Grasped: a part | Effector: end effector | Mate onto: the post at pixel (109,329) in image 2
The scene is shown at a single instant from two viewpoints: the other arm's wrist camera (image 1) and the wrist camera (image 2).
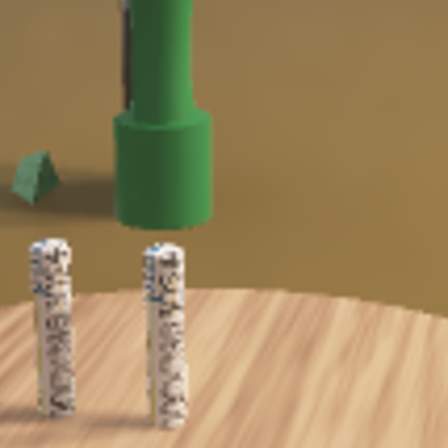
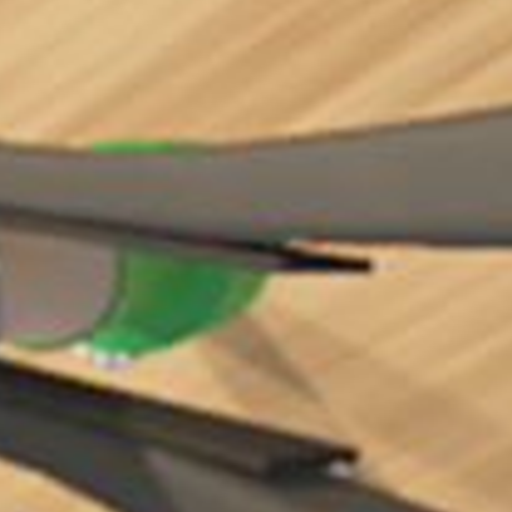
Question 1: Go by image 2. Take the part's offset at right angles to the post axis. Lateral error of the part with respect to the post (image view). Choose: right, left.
Right
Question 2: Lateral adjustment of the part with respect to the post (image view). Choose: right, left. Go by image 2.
Left
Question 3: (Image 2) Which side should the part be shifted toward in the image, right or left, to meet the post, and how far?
Left, 8.5 mm
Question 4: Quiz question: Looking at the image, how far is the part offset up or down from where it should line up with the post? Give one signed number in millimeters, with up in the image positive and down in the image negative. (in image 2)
+9.5 mm
